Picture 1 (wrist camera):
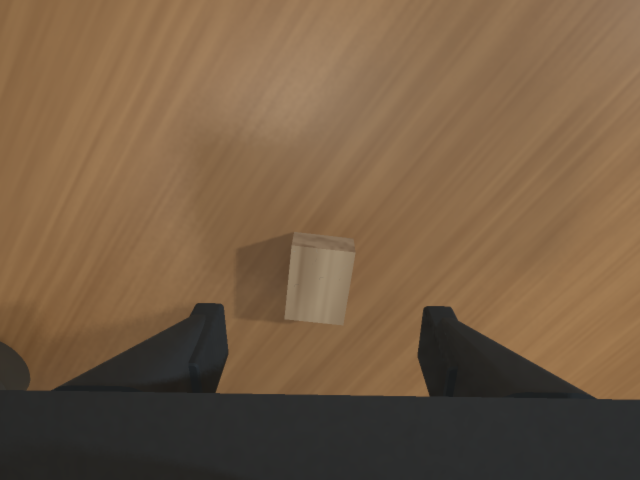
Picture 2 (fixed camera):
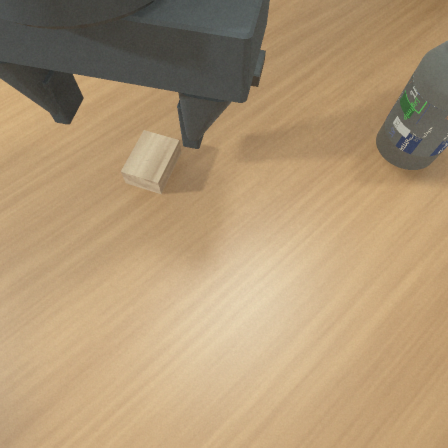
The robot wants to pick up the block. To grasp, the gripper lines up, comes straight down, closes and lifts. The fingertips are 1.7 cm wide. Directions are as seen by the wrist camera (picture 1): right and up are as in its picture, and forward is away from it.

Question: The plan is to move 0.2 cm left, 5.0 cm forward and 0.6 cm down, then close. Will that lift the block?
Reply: Yes.

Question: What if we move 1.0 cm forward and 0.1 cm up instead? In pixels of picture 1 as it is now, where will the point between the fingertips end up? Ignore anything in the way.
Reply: [322, 322]

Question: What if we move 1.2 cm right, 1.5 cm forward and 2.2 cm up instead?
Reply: [356, 258]

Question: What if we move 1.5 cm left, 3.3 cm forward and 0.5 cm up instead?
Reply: [285, 300]

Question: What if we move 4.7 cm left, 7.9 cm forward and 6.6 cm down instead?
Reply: [229, 425]

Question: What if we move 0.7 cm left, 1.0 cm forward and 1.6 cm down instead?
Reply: [301, 371]

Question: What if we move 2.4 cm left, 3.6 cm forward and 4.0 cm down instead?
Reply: [262, 411]
